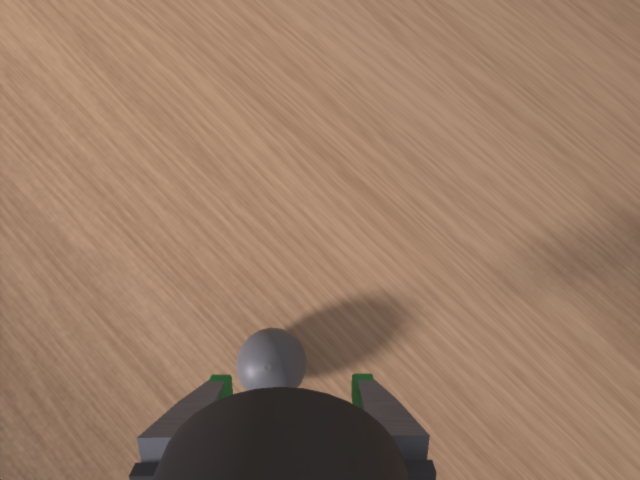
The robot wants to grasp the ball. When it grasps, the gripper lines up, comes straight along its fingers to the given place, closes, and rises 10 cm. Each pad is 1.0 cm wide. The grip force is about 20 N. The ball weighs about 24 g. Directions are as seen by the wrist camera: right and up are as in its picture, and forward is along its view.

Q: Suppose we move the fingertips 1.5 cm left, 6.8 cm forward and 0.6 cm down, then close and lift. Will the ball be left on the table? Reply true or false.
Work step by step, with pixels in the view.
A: Open fingertips: (233, 353) and (318, 353)
Their height above the table: 1.6 cm
Way in: clear.
The fingers overlap it by 2.8 cm from their tips.
Width at the pads: 4.1 cm
Once gripped, the pads press on it head-on.
Weight: about 24 g
Center of mass: (271, 363)
The pads can hold that.
Answer: false
